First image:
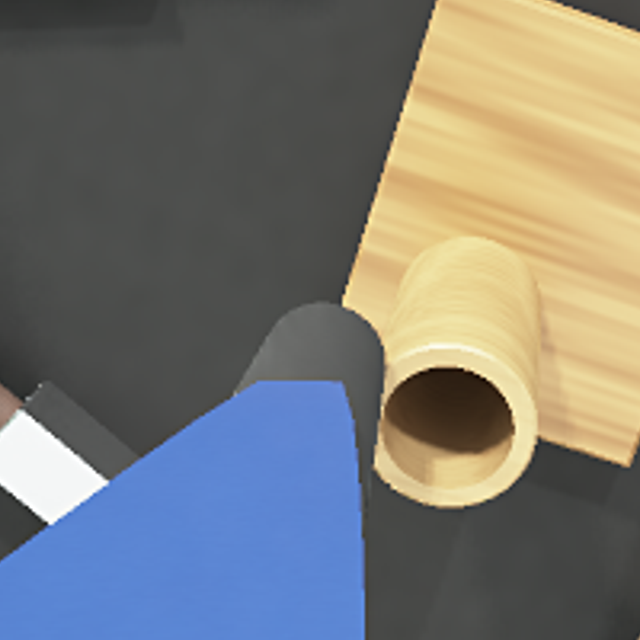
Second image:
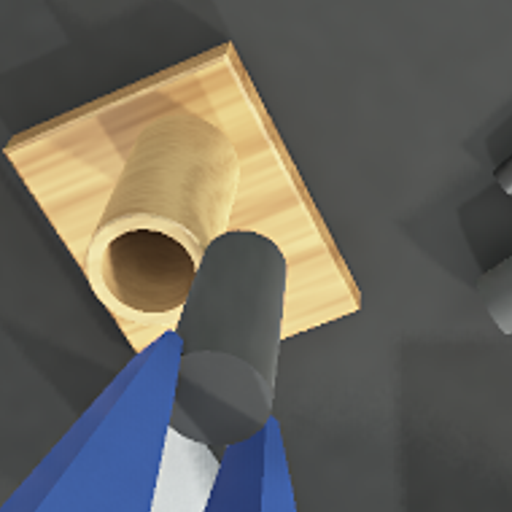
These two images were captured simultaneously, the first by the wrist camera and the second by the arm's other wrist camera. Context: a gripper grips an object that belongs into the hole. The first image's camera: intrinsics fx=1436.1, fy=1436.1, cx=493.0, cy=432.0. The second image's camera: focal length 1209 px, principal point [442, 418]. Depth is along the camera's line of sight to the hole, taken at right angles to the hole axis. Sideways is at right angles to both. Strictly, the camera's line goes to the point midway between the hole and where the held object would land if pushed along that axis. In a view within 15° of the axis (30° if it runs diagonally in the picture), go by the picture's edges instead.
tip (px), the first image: [325, 361]
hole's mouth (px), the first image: [447, 428]
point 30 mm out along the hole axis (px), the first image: [424, 562]
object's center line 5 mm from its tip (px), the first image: [319, 378]
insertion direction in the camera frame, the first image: [0.04, -0.40, 0.91]
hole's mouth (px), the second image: [148, 272]
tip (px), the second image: [244, 267]
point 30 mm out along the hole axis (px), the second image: [112, 376]
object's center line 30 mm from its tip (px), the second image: [218, 377]
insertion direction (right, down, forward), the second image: [-0.03, -0.57, 0.82]
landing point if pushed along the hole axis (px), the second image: [246, 260]
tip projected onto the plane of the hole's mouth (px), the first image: [328, 352]
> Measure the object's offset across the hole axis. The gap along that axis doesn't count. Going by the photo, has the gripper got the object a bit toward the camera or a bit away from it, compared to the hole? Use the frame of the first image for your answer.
A bit toward the camera, 5 mm.
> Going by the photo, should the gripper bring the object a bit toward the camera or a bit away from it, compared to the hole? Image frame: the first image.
A bit away from the camera, 5 mm.
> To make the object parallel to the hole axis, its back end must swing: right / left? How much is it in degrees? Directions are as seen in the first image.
left, 2°
